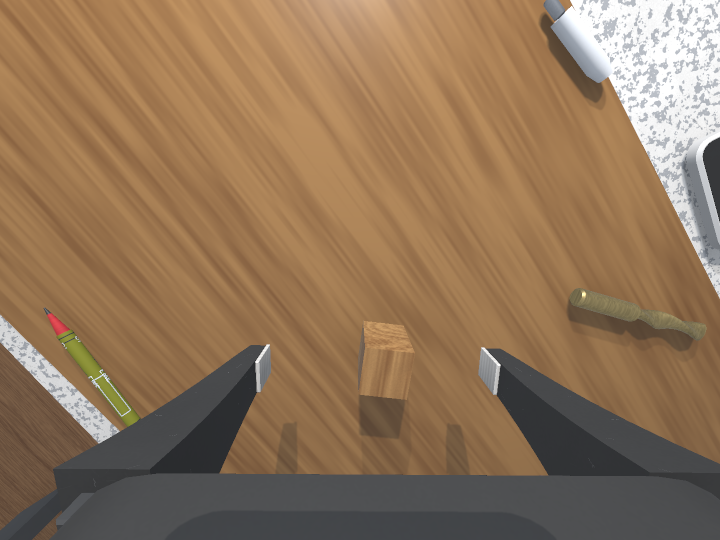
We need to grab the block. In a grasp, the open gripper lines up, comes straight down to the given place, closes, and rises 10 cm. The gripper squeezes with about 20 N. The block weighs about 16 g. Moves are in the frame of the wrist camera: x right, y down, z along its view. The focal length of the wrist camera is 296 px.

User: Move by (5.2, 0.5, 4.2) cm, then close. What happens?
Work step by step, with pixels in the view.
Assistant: Open fingertips: (381, 346) and (538, 348)
Their height above the table: 1.6 cm
Way in: a finger hits the block at (381, 375).
Answer: A finger hits the block on the way in.
